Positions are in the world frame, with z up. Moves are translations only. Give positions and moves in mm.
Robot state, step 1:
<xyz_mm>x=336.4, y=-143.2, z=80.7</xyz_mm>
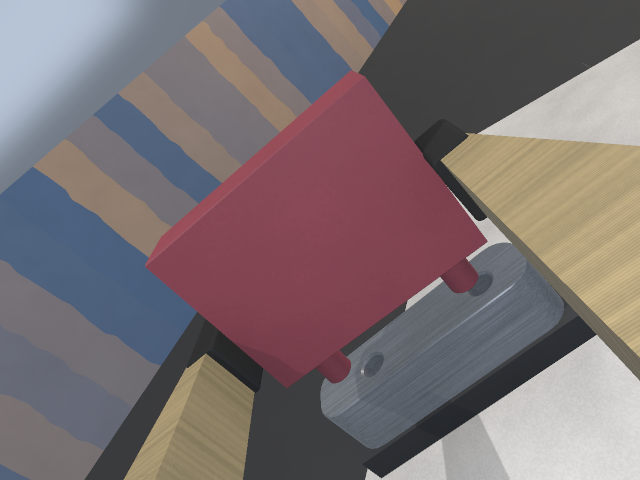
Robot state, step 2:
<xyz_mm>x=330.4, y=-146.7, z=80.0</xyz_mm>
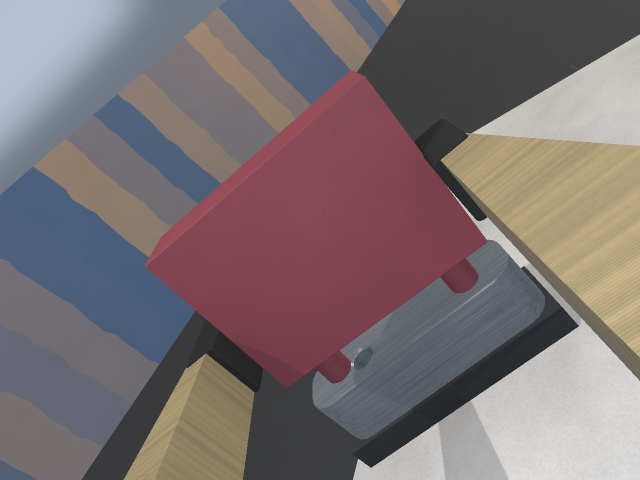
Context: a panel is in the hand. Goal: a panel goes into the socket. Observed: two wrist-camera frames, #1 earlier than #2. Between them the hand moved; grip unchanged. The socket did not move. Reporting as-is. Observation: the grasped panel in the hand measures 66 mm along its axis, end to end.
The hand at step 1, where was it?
x=336.4, y=-143.2, z=80.7
